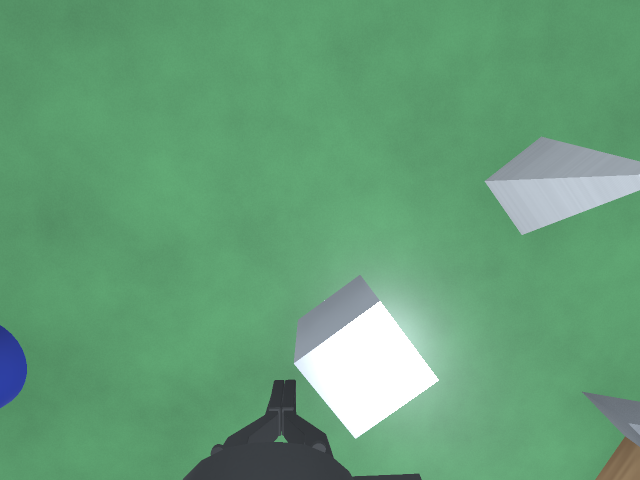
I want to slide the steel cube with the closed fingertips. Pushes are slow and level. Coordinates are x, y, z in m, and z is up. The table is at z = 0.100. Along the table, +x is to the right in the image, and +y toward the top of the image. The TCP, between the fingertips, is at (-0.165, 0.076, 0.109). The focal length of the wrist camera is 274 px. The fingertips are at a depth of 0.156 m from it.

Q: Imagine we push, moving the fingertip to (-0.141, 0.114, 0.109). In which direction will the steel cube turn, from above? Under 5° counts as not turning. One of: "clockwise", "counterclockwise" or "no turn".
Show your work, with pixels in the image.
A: The push goes from (285, 392) to (327, 328).
In the image, it goes mostly up.
The center of mass is at (358, 345). Projected to the push's height, it's at (353, 333).
The push's line passes left of the center of mass.
Pushing up, left of the center of mass, turns it clockwise.
Answer: clockwise
